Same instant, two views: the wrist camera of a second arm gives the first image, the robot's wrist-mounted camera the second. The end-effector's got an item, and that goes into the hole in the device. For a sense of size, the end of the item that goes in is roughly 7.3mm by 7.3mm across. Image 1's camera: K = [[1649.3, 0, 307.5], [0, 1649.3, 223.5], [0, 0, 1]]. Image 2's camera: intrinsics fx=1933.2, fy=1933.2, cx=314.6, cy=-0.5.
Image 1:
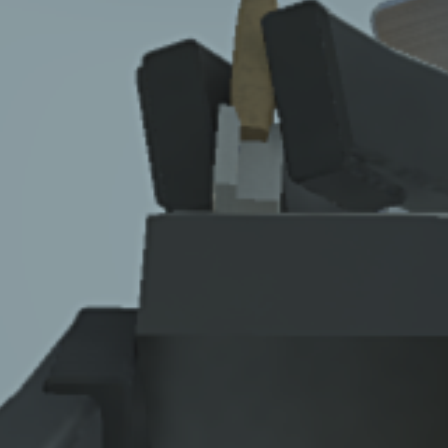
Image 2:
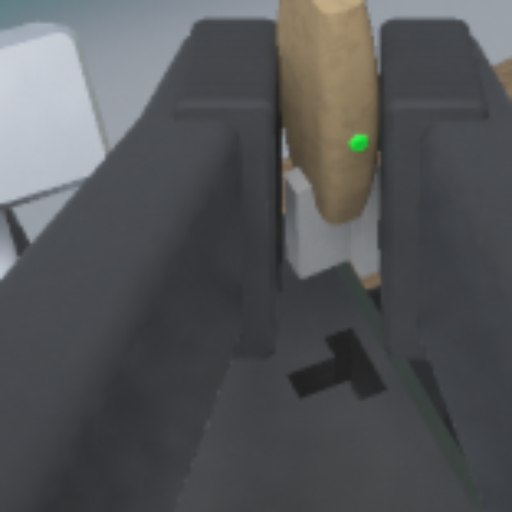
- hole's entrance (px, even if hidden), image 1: x=240, y=332
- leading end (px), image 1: x=246, y=206
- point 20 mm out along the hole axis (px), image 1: x=246, y=186
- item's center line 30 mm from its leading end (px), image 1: x=258, y=17
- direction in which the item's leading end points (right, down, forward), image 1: [-0.02, 0.76, -0.64]
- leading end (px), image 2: x=330, y=255
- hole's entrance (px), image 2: x=331, y=372
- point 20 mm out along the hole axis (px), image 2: x=332, y=233
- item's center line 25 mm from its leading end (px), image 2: x=326, y=52
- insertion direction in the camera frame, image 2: [0.00, 0.73, 0.69]
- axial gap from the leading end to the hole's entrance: 17 mm
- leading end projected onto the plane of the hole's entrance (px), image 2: x=330, y=372
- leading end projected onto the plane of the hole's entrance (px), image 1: x=241, y=332
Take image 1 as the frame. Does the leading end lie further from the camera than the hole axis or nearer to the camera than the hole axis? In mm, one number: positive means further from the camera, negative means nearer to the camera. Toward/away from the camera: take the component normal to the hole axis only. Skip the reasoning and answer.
0
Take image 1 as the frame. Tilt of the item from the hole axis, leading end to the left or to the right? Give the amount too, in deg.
left, 1 deg
